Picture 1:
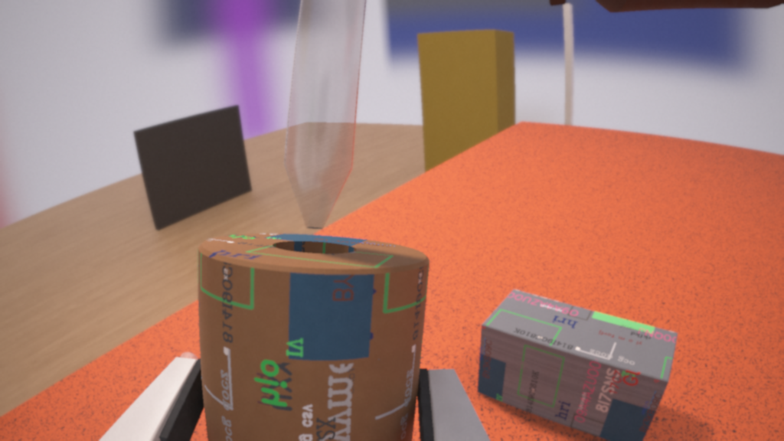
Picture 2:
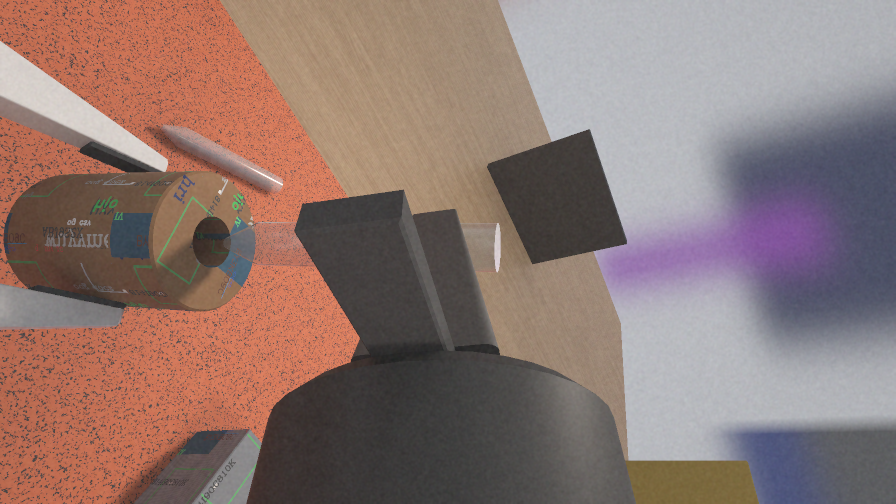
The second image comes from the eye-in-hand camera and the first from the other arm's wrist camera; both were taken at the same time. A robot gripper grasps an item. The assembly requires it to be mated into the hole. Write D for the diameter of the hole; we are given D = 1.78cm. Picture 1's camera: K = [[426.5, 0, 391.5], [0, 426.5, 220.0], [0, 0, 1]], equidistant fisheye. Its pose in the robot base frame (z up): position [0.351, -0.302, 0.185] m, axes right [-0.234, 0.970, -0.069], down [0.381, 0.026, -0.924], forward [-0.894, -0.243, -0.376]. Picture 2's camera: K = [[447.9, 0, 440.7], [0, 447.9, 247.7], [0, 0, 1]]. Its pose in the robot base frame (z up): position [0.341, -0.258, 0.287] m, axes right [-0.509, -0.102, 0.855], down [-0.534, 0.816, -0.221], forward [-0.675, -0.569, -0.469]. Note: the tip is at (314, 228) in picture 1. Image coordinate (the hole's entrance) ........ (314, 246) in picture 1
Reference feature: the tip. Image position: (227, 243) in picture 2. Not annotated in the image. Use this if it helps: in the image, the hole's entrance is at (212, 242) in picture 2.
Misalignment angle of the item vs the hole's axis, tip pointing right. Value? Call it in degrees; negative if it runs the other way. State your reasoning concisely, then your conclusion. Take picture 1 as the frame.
Tip at (314, 228)
50 mm back along its center line: (333, 6)
If it were straight, that would be at (334, 6)
The difference has a component of 0.9 px left
At about 4.42 px/mm, that's 0.9 / 4.42 = 0.2 mm
Its back end leans asin(0.2 / 50) = 0° that way
Answer: 0
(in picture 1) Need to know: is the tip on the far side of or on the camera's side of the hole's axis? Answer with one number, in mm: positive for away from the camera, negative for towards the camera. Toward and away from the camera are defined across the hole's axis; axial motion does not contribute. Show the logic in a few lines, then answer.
Picture 1: tip at (314, 228), hole at (314, 246)
Picture 2: tip at (227, 243), hole at (212, 242)
Let g be the gap along the axis, d the offset away from picture 1's camera, and s the offset to the right in picture 1
s ≈ -0.3 mm
In picture 1 it looks 4.0 mm out along the axis: 0.99 g + 0.14 d = 4.0
In picture 2 it looks 4.5 mm out along the axis: 0.75 g + 0.65 d - 0.13 s = 4.5
Solving: g = 3.7 mm, d = 2.6 mm
Answer: 2.6
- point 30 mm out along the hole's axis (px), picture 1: (324, 103)
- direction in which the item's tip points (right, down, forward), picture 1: [-0.07, 1.00, 0.07]
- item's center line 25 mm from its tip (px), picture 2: (290, 244)
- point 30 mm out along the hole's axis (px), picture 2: (289, 243)
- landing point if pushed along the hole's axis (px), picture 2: (218, 242)
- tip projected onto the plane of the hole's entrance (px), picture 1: (313, 245)
